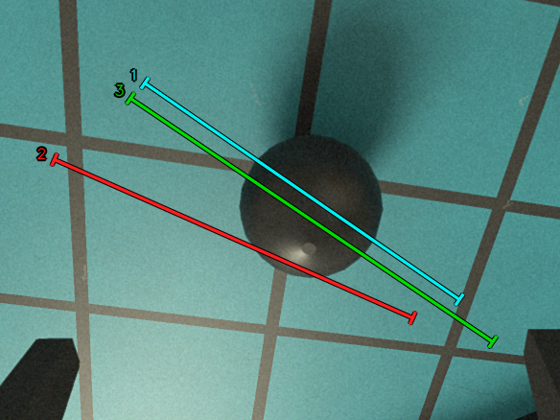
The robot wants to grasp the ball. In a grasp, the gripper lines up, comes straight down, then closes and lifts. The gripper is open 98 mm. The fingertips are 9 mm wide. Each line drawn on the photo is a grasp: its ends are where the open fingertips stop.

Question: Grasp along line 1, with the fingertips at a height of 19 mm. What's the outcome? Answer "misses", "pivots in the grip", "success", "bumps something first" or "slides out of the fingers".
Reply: success
